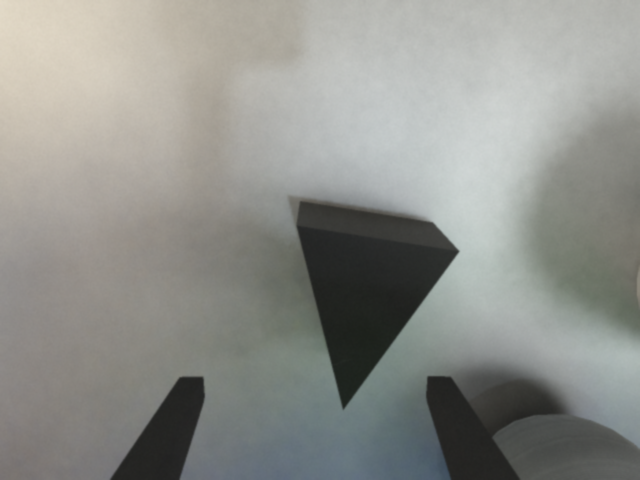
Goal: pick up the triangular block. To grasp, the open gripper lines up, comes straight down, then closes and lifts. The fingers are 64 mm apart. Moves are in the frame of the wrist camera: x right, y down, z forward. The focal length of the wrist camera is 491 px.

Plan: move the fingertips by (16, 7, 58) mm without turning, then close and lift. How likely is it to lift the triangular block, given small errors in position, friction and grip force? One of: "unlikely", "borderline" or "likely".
likely

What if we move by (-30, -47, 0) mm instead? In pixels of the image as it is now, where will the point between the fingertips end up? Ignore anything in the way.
(212, 222)

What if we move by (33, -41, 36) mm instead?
(408, 242)

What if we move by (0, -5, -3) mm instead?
(315, 372)

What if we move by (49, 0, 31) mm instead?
(455, 359)

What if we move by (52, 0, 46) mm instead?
(453, 350)

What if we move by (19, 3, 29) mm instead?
(369, 370)
